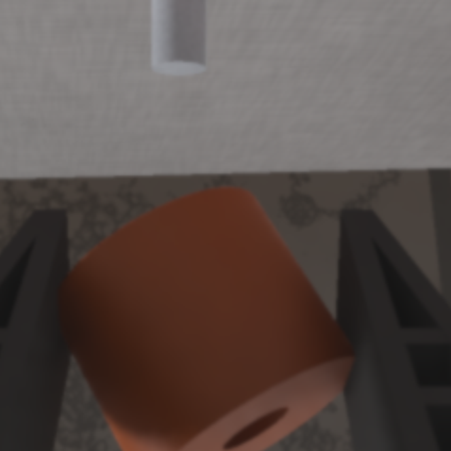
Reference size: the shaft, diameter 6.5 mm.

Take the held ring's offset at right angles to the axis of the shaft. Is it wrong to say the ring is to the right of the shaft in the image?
Yes
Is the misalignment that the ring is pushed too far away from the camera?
No
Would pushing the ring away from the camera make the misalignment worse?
No
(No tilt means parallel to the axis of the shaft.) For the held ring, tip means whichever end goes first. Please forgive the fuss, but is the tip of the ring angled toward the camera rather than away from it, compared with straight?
No
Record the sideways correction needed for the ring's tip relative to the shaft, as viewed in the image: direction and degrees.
Right, 29.1°
